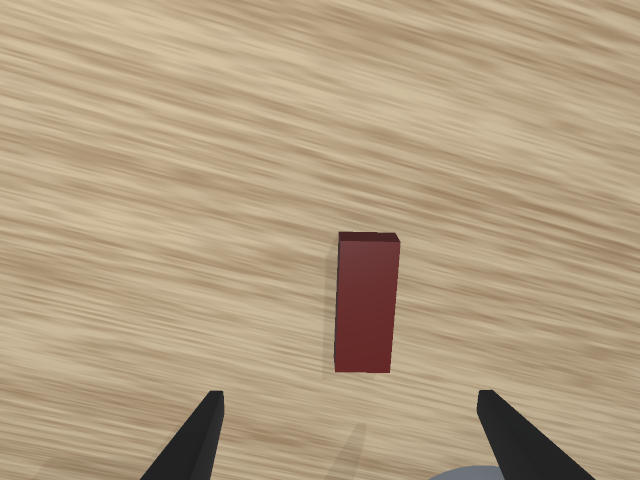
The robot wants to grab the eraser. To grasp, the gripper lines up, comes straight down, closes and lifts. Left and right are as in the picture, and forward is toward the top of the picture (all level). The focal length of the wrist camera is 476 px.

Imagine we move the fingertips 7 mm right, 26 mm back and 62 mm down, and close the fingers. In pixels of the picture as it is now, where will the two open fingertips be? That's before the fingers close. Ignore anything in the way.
[269, 363] and [441, 363]

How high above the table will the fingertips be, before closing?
8 mm

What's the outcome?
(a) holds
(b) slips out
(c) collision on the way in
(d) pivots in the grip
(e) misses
a

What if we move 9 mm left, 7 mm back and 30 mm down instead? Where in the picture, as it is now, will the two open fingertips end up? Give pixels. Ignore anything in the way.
[215, 366] and [424, 366]

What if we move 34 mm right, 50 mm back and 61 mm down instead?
[328, 409] and [494, 408]

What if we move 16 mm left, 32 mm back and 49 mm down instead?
[210, 393] and [393, 393]

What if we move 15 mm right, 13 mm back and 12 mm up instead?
[273, 465] and [540, 464]

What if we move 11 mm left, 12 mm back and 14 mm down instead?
[201, 405] and [428, 405]

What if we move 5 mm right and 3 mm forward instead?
[239, 393] and [493, 392]
